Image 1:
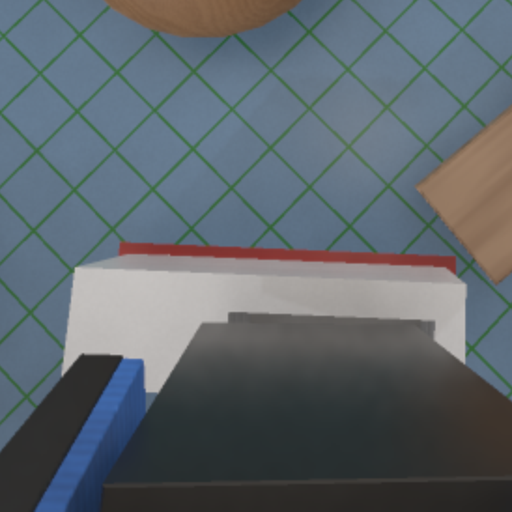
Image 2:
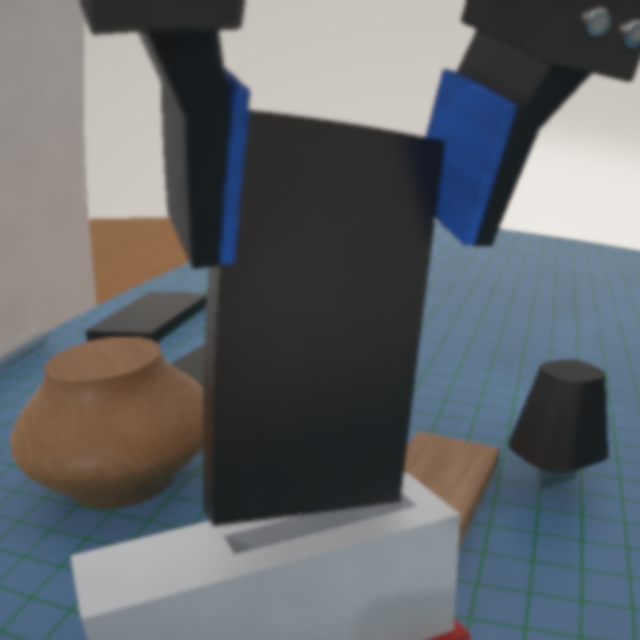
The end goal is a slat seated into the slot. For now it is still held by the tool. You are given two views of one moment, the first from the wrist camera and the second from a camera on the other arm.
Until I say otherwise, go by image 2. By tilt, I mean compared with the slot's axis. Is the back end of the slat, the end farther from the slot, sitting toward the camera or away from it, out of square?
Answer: Away from it
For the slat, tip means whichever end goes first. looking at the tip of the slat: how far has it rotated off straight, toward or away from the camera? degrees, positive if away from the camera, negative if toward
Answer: -4°
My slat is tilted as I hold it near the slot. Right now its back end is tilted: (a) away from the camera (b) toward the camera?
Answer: a
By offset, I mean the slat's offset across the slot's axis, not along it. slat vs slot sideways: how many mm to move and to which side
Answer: 3.1 mm, right
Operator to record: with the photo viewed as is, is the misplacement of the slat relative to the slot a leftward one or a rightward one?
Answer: Leftward
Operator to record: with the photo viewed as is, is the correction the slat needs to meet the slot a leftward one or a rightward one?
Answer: Rightward
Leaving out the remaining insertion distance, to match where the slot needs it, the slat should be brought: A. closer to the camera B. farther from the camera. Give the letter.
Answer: B
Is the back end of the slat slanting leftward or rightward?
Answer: It slants rightward.
